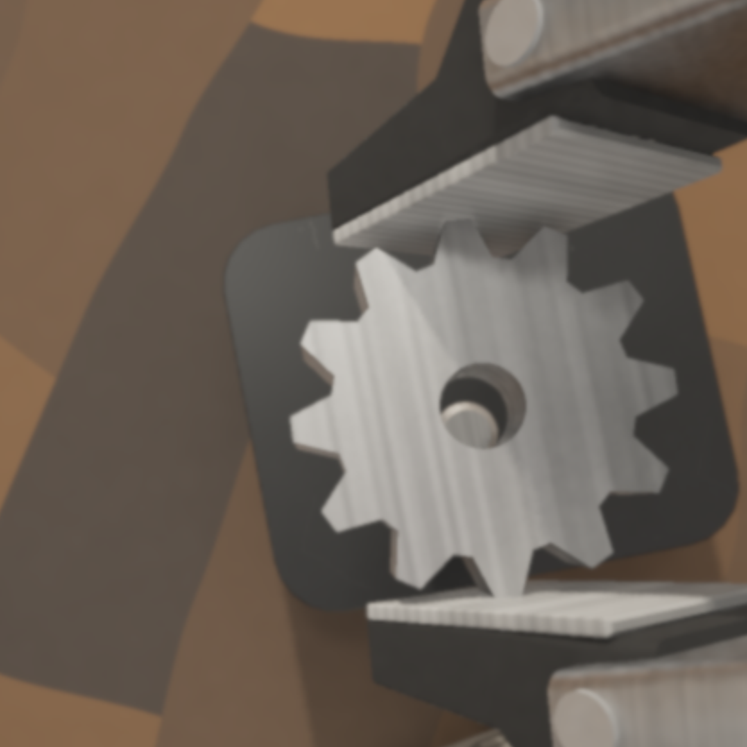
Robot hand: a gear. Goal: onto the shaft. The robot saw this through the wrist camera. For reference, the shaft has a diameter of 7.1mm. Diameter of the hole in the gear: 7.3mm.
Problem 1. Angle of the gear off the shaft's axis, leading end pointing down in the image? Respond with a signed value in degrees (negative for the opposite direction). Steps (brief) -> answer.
Leading end at [468, 416]
10 mm back along its center line: [486, 403]
If it were straight, that would be at [488, 402]
The difference has a component of 0.6 px down in the image
At about 12.18 px/mm, that's 0.6 / 12.18 = 0.0 mm
Its back end leans asin(0.0 / 10) = 0° that way
Answer: 0

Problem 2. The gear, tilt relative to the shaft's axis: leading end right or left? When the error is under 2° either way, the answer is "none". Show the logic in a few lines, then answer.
Leading end at [468, 416]
10 mm back along its center line: [486, 403]
If it were straight, that would be at [488, 402]
The difference has a component of 2.3 px left
At about 12.29 px/mm, that's 2.3 / 12.29 = 0.2 mm
Its back end leans asin(0.2 / 10) = 1° that way, so its leading end points right
Answer: none

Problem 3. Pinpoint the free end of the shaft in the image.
[467, 433]

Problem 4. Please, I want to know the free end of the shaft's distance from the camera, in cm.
10.6 cm

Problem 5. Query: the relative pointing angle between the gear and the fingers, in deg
35°

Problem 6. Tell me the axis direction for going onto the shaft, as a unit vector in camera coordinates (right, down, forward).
[0.02, 0.06, 1.00]

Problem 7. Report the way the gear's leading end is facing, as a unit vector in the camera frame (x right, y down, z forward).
[0.04, 0.06, 1.00]

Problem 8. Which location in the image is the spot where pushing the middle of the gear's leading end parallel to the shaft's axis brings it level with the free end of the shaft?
[440, 434]

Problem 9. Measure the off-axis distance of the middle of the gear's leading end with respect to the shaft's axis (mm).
3.0 mm
